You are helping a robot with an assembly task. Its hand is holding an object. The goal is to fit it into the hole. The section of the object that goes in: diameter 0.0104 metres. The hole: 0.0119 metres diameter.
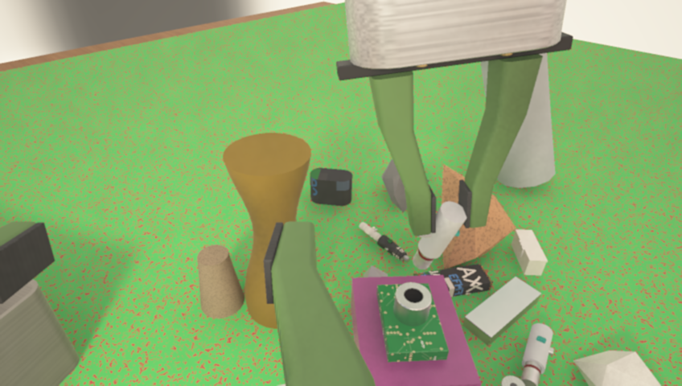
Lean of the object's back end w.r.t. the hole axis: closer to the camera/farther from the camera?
Closer
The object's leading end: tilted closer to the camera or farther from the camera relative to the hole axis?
Farther
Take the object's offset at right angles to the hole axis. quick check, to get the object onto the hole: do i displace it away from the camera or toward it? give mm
away from the camera, 2.0 mm
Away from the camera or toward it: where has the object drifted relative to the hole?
Toward it
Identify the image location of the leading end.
[420, 262]
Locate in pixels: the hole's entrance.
[413, 295]
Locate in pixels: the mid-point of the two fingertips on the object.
[446, 223]
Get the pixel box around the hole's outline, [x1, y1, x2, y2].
[404, 288, 422, 302]
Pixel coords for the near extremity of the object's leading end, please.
[419, 268]
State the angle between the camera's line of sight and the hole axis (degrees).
43 degrees
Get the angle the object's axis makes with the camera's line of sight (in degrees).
40 degrees
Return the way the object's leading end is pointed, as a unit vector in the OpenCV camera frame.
[-0.22, 0.66, 0.72]
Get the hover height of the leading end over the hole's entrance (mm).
31.3 mm
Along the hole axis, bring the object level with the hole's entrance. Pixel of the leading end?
[414, 298]
